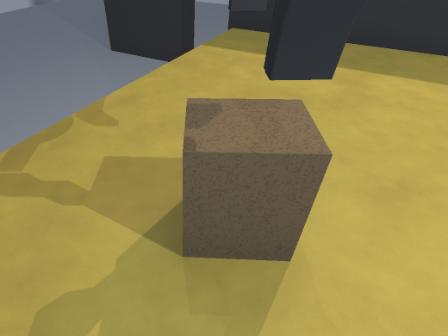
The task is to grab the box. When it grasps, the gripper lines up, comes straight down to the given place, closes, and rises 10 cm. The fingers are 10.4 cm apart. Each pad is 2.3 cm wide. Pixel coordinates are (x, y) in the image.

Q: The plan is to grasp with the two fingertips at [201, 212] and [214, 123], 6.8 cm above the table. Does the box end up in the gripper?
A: Yes.
